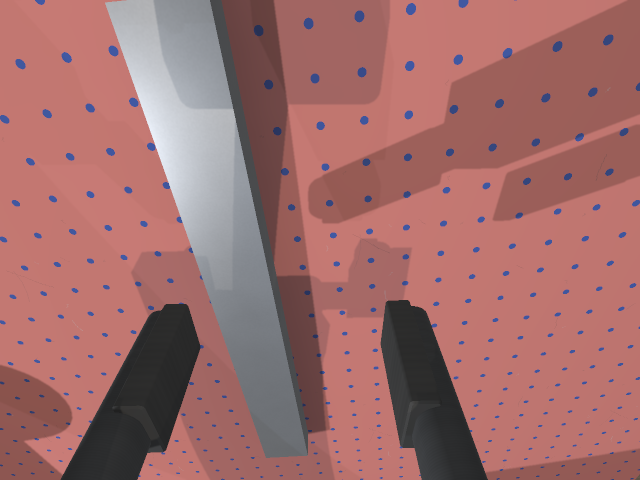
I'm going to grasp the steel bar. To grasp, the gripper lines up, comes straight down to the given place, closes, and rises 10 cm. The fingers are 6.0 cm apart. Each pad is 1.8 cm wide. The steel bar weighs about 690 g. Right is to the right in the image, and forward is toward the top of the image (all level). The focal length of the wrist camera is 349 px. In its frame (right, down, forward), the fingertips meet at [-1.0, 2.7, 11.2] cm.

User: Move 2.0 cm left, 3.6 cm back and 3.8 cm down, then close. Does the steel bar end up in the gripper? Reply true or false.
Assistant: true

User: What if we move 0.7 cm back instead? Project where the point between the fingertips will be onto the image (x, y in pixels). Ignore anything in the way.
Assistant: [290, 338]

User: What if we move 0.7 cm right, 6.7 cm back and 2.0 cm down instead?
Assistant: [313, 390]

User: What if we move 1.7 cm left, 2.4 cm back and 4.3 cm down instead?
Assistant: [260, 290]

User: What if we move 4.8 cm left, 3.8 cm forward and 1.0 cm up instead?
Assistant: [73, 245]

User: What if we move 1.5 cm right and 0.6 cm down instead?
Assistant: [333, 311]

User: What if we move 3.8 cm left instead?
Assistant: [170, 325]

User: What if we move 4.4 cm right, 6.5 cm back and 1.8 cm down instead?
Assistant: [393, 392]
